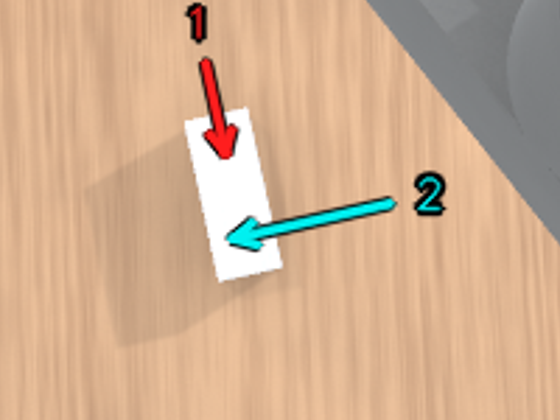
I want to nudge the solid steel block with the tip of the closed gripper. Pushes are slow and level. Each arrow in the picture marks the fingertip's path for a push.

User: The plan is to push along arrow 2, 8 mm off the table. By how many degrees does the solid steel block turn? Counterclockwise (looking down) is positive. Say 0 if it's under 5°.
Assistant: -39
